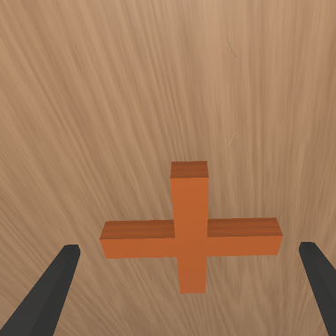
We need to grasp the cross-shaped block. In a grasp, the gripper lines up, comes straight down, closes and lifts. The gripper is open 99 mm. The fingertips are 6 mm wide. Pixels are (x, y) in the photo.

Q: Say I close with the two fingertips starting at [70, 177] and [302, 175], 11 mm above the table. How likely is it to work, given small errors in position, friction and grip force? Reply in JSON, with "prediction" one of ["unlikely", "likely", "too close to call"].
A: {"prediction": "too close to call"}
